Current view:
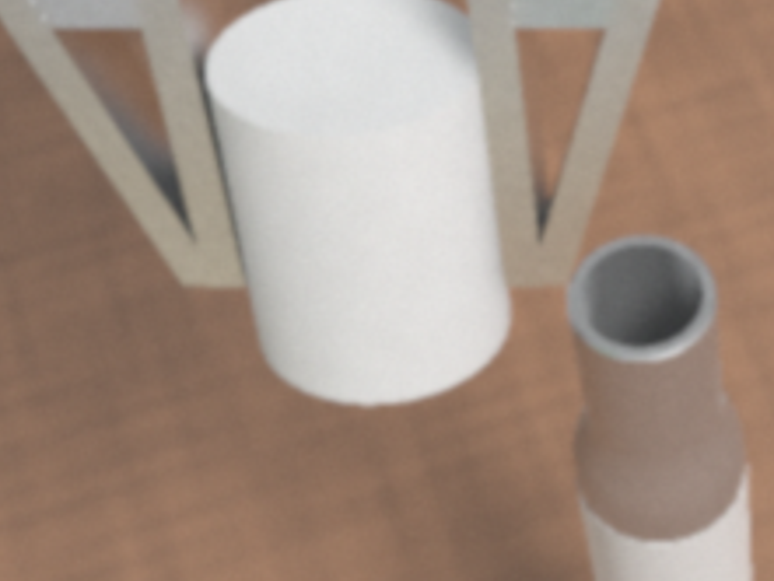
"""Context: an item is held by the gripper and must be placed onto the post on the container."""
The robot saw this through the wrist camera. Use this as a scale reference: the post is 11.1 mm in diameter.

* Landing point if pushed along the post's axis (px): (397,356)
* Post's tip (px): (641,295)

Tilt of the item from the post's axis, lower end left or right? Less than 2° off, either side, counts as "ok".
Left

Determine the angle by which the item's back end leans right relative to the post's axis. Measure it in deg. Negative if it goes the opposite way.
5
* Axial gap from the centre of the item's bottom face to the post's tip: 0.0044 m

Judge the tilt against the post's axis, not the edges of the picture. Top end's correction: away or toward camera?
toward

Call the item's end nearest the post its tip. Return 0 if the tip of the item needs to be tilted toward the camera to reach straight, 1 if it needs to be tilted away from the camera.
1
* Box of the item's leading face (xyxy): [260, 248, 509, 406]
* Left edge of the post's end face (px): (567,310)
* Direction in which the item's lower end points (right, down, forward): [-0.03, 0.74, 0.67]

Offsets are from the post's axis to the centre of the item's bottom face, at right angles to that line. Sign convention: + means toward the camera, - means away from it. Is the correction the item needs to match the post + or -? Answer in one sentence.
The correction is -.
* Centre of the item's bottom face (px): (386,324)
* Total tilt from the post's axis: 18°
